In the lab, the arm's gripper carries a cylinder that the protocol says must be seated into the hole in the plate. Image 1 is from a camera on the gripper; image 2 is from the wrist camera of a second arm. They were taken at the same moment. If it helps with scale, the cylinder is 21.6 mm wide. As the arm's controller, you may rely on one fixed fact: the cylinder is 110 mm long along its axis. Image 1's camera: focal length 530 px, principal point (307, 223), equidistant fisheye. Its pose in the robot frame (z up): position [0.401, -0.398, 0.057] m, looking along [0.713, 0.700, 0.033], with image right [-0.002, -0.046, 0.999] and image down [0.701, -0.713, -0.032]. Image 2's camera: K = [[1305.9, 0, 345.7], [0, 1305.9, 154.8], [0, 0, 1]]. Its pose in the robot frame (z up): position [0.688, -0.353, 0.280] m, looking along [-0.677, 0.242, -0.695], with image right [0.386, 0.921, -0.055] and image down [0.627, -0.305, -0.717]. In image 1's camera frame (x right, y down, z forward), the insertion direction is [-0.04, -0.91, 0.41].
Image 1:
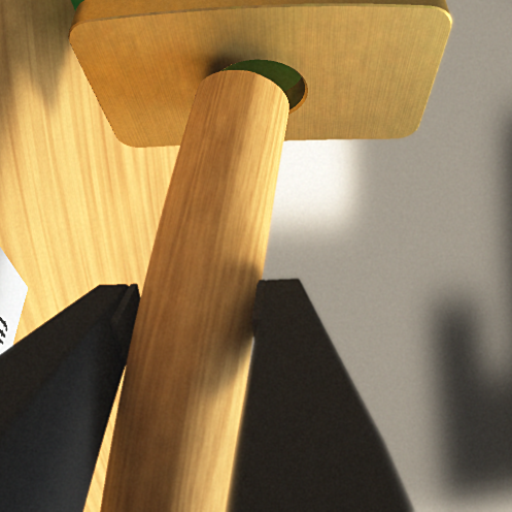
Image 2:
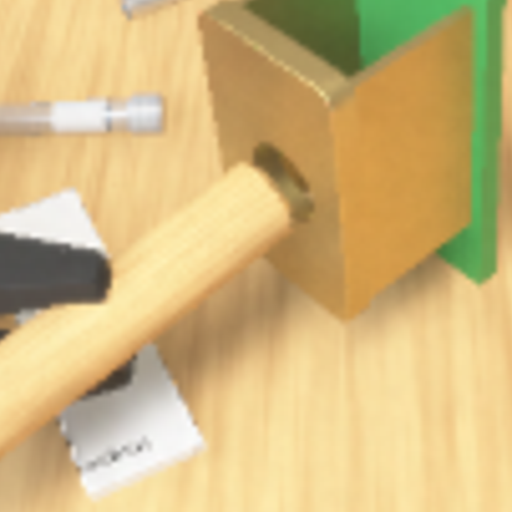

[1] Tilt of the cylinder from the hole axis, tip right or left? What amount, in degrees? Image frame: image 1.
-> 9° right
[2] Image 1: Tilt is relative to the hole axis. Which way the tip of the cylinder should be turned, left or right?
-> It should be turned to the left.
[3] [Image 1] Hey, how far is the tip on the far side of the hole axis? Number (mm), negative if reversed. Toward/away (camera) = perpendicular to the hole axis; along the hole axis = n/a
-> -2
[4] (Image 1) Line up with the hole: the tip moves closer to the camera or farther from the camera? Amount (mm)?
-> 2 mm farther
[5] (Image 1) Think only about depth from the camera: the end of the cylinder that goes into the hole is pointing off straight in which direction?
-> Away from the camera
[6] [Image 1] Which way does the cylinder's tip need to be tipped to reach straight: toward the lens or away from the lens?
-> Toward the lens, by 2°.
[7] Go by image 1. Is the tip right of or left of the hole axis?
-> left
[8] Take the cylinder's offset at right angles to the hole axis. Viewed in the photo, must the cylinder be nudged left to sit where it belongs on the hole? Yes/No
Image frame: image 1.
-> No
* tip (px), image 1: (243, 96)
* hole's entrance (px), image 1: (258, 92)
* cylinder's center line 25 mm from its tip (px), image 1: (222, 188)
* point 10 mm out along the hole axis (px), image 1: (258, 127)
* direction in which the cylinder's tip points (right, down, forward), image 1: [0.11, -0.88, 0.46]
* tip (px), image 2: (271, 193)
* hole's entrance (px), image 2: (283, 182)
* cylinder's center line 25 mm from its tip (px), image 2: (192, 253)
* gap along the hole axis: 3 mm
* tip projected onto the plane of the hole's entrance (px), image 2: (279, 188)
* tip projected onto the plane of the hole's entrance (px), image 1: (244, 87)
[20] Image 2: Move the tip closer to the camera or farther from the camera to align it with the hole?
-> closer
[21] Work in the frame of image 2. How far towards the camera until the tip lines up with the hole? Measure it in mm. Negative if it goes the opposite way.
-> 4
